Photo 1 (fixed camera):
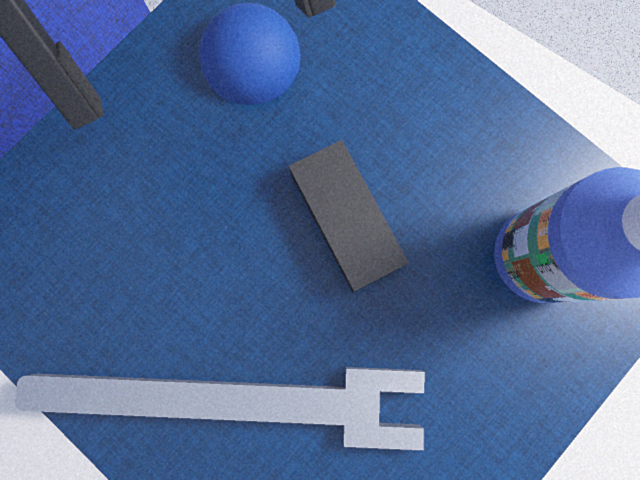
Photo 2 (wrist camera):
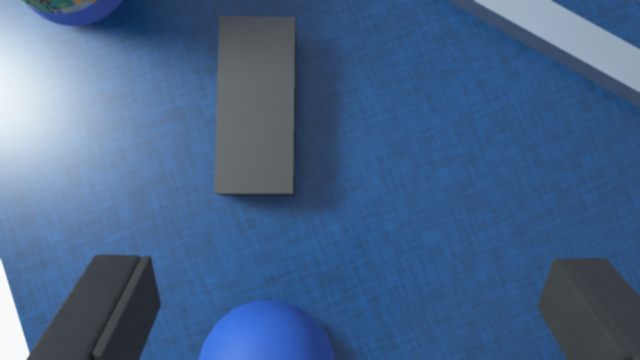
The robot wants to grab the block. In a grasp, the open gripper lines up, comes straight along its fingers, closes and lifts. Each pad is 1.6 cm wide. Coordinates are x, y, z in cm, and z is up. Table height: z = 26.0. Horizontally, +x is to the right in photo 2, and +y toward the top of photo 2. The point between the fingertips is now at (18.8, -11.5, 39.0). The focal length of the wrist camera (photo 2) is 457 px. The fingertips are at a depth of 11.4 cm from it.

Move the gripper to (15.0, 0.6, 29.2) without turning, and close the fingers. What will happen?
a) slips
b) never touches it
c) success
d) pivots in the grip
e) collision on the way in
b
